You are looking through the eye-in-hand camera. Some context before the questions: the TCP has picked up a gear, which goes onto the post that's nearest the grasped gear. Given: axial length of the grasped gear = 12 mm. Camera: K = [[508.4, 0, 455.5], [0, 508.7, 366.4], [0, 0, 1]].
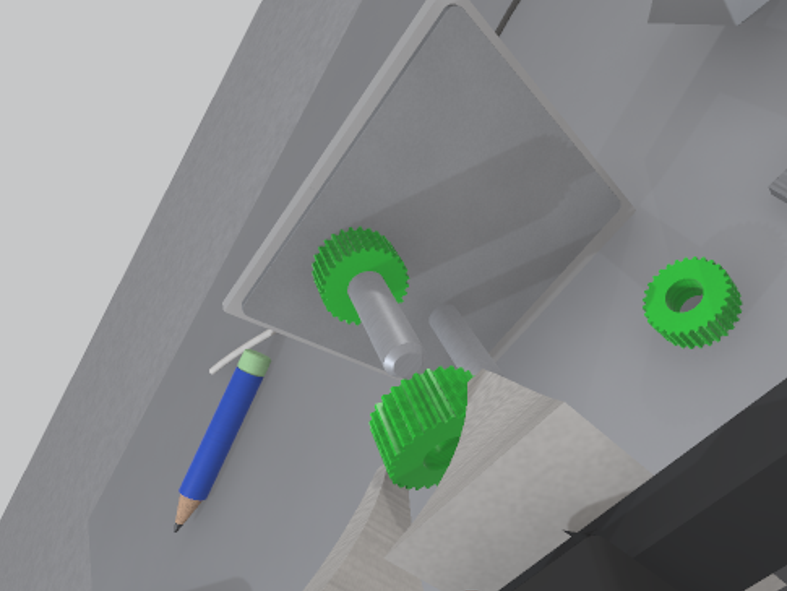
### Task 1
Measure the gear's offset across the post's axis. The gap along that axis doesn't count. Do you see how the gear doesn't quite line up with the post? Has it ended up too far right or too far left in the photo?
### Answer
It's ended up too far left.

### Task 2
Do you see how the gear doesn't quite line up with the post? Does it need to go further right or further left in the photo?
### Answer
It needs to go further right.

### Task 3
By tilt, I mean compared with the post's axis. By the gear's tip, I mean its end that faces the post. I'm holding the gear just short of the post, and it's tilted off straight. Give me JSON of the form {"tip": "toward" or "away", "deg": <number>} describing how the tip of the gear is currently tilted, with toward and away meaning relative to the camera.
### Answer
{"tip": "toward", "deg": 6}

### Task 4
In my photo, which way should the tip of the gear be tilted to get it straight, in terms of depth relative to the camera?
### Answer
Away from the camera

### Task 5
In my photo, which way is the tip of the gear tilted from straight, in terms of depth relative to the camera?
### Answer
Toward the camera
